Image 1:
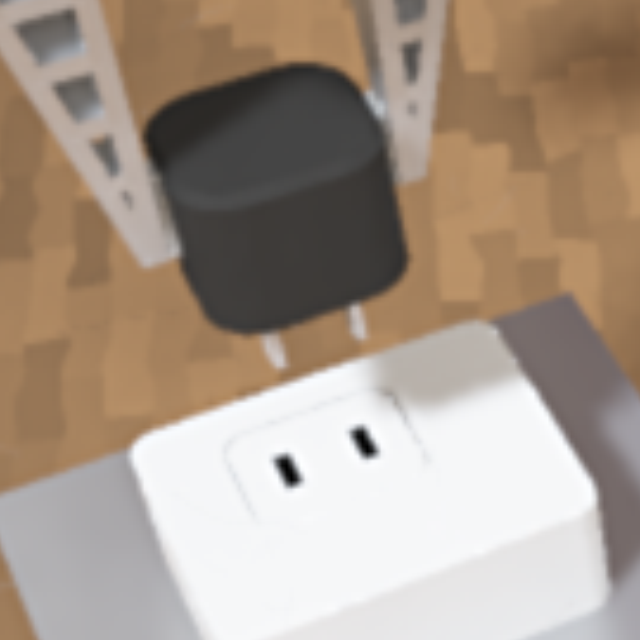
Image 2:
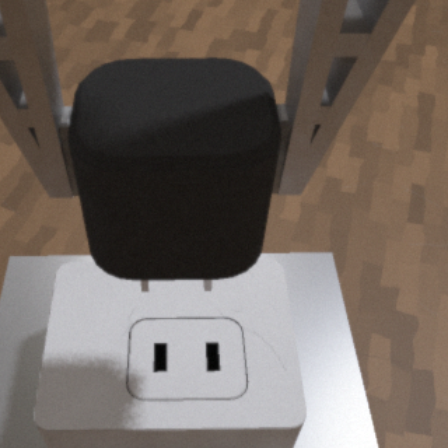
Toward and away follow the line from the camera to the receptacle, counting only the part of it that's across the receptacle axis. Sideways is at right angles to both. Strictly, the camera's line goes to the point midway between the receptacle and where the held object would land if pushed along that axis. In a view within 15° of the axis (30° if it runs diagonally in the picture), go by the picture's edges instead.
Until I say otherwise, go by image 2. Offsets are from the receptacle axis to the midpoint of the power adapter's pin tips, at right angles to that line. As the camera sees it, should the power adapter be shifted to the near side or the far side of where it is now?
the near side

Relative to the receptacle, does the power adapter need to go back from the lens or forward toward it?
Forward toward the lens, 2.5 mm.

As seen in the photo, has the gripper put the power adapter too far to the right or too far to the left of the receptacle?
It has put it too far to the left.

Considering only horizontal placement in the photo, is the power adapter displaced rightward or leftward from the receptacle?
It's displaced leftward.
